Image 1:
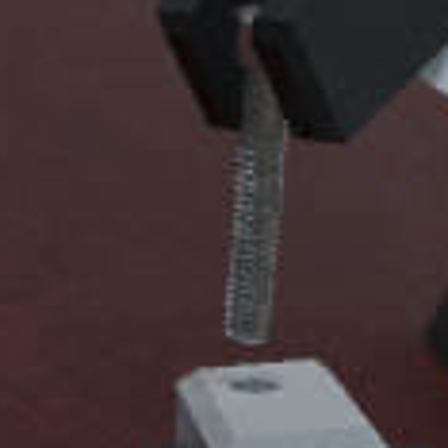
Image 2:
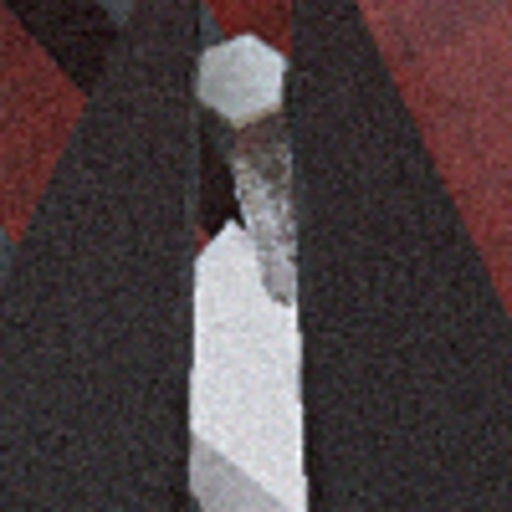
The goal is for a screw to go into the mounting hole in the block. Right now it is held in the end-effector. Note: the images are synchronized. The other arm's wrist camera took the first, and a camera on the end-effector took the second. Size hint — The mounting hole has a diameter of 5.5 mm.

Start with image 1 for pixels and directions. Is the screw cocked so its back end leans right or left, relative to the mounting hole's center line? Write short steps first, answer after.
Tip at [246, 335]
20 mm back along its center line: [261, 156]
If it were straight, that would be at [244, 153]
The difference has a component of 17.0 px right
At about 9.5 px/mm, that's 17.0 / 9.5 = 1.8 mm
Its back end leans asin(1.8 / 20) = 5° that way, so its tip points left
Answer: right
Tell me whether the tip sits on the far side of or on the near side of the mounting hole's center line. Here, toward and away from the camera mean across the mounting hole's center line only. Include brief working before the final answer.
Image 1: tip at [246, 335], mounting hole at [254, 382]
Image 2: tip at [288, 282], mounting hole at [324, 377]
Let g be the gap along the axis, d the offset away from image 1's camera, and s the offset to the right in image 1
s ≈ -0.9 mm
In image 1 it looks 4.9 mm out along the axis: 0.94 g + 0.35 d = 4.9
In image 2 it looks 8.1 mm out along the axis: 0.43 g - 0.69 d - 0.58 s = 8.1
Solving: g = 7.6 mm, d = -6.3 mm
Answer: near side
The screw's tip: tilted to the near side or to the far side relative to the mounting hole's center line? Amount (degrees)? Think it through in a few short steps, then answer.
If it were straight, the screw would be seen about 71° from end-on
It's seen about 68° from end-on
Its back end leans 71 - 68 = 3° to the near side, so its tip points to the far side
Answer: far side, 3 degrees
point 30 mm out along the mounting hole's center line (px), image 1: [253, 118]
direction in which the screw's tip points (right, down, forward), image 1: [-0.09, 0.96, 0.25]
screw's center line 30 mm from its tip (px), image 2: [248, 111]
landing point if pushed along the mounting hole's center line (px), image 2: [288, 321]
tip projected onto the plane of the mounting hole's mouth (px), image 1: [246, 402]
